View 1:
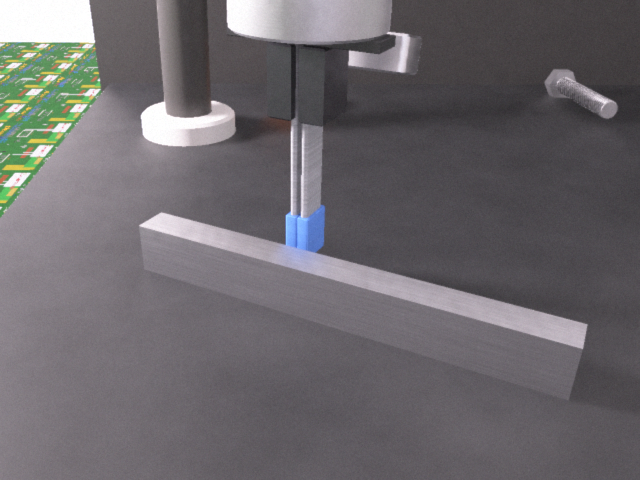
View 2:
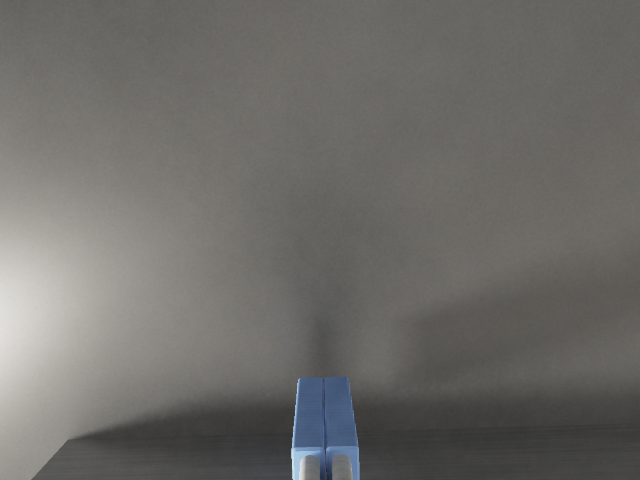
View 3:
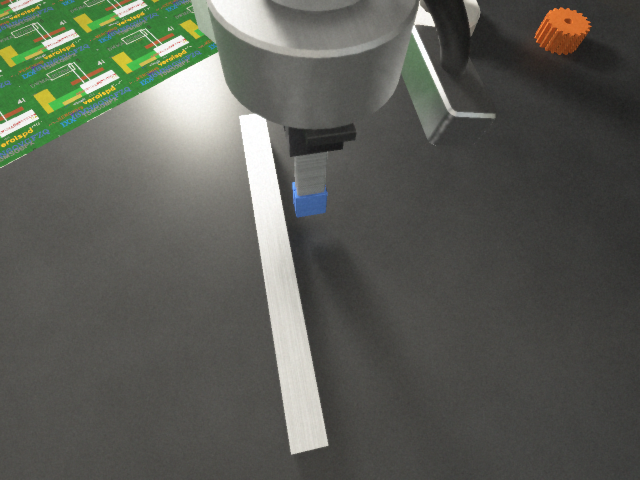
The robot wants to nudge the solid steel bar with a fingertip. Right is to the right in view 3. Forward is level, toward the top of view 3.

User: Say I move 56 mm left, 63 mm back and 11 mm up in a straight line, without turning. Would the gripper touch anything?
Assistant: Yes.
